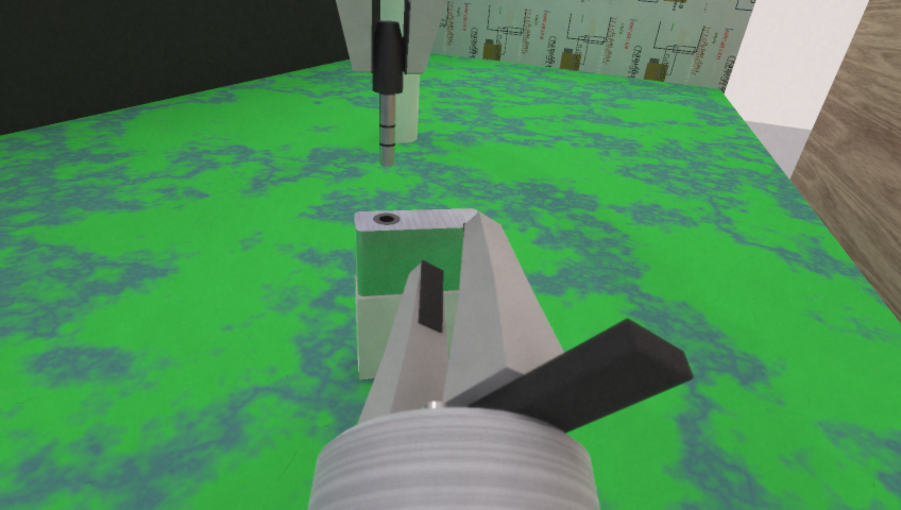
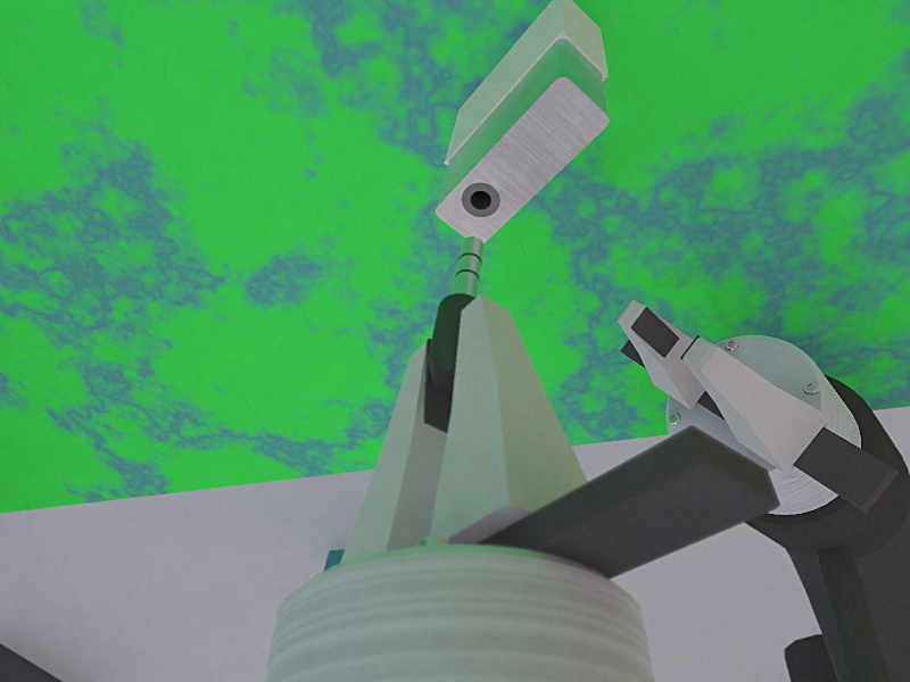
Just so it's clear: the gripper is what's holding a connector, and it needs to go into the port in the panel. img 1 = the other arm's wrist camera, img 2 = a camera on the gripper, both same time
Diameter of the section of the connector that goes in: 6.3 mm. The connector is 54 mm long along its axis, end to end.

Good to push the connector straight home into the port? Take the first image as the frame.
Yes. It's lined up and straight, so guide it straight in.
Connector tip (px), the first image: [387, 165]
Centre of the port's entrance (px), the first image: [386, 219]
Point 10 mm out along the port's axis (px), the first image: [386, 197]
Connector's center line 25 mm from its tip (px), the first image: [387, 104]
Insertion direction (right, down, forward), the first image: [-0.07, 0.87, 0.50]
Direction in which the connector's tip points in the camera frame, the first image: [-0.07, 0.86, 0.50]
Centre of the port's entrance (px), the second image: [480, 200]
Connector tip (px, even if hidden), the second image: [473, 244]
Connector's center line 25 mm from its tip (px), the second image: [463, 299]
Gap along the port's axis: 24.5 mm
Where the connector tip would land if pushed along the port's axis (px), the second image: [480, 200]
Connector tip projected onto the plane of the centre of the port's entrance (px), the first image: [386, 219]
